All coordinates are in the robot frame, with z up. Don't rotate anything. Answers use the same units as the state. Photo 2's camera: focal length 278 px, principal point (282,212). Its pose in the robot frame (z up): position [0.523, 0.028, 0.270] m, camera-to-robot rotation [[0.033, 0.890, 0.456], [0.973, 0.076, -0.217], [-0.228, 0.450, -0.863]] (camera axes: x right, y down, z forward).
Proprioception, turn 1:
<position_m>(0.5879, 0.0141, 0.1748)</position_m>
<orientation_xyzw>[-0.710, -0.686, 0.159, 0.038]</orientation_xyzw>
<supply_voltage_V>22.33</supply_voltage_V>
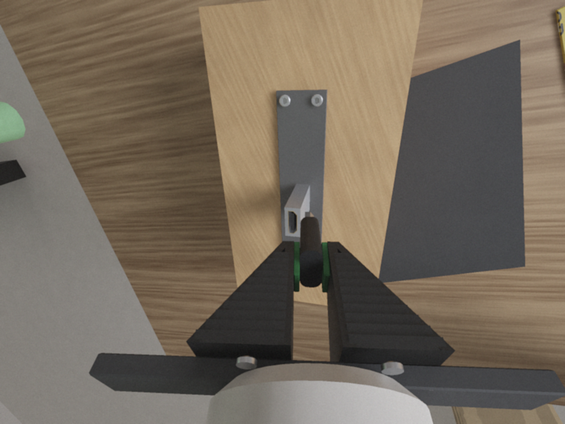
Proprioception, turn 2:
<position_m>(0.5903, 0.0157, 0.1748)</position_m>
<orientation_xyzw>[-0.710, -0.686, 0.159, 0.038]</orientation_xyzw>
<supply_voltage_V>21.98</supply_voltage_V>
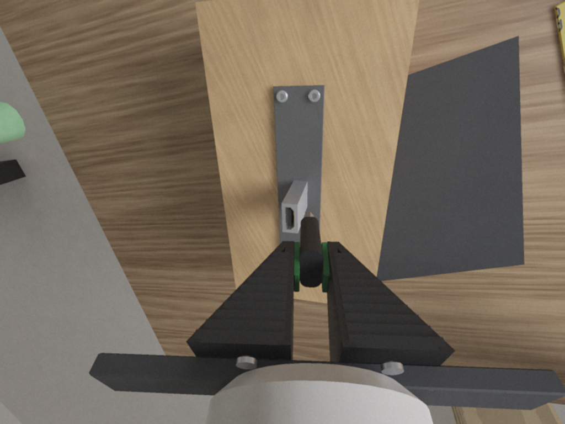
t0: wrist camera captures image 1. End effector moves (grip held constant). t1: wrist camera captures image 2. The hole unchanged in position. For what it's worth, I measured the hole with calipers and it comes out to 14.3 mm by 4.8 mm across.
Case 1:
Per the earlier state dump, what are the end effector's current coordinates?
(0.5903, 0.0157, 0.1748)

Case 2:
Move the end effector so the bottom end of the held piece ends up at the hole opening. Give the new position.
(0.5953, 0.0028, 0.1618)
